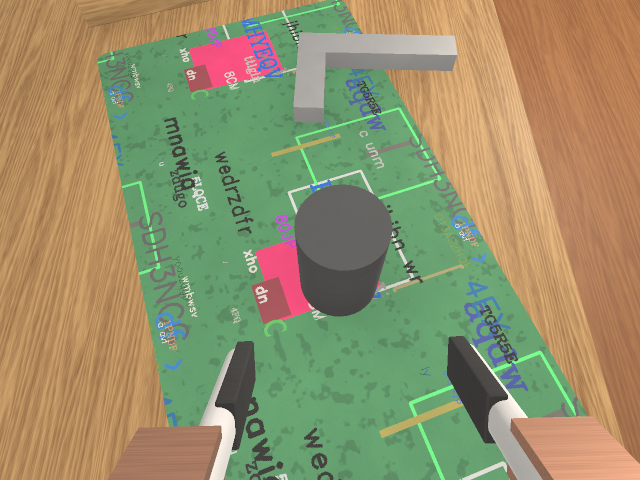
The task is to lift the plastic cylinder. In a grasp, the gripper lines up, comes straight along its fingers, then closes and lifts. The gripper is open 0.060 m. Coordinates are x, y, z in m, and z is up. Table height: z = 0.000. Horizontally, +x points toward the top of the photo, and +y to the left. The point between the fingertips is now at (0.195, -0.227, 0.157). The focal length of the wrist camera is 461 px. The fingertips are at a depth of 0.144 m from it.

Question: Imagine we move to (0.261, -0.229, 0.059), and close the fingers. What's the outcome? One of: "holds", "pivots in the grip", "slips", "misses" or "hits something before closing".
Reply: slips

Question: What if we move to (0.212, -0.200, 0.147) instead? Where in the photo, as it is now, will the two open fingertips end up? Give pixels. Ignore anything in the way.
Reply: (182, 316) and (355, 312)

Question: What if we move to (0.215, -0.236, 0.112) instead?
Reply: (292, 334) and (436, 331)
